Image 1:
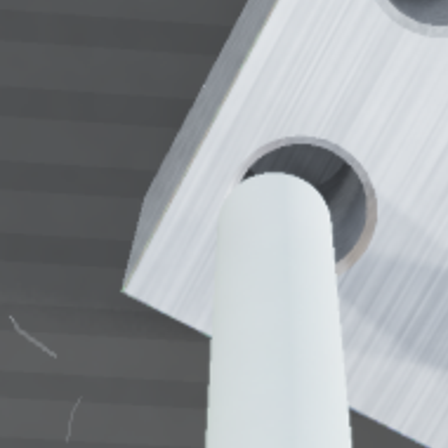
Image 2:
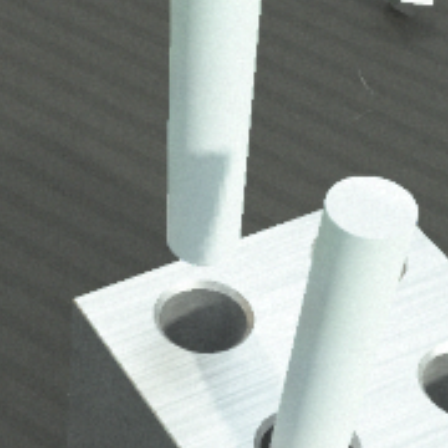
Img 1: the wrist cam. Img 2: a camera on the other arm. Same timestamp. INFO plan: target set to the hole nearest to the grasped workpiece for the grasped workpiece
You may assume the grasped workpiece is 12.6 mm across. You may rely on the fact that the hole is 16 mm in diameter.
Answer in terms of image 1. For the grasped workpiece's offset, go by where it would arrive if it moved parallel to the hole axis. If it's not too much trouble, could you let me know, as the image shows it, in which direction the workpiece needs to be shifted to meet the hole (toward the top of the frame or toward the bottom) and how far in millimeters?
Toward the bottom of the frame, 2.5 mm
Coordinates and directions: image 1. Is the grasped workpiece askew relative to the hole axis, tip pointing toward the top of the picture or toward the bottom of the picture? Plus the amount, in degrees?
7 degrees up
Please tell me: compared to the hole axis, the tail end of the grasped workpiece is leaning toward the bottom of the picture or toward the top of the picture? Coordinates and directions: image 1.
Down
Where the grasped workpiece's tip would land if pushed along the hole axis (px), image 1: (273, 192)
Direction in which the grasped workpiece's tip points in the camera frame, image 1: [-0.05, -0.49, 0.87]
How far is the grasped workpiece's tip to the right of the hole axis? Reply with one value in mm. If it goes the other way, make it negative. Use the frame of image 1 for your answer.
-3.3
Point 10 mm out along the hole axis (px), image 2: (209, 275)
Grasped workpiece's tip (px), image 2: (203, 240)
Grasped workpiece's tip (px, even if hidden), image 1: (274, 223)
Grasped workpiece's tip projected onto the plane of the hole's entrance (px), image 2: (195, 300)
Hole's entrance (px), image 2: (203, 315)
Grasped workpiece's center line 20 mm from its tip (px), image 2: (207, 158)
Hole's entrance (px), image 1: (301, 211)
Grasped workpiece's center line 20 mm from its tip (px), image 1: (275, 297)
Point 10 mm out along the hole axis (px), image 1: (302, 233)
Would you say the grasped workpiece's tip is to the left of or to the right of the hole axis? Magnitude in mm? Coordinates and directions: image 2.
2.0 mm left
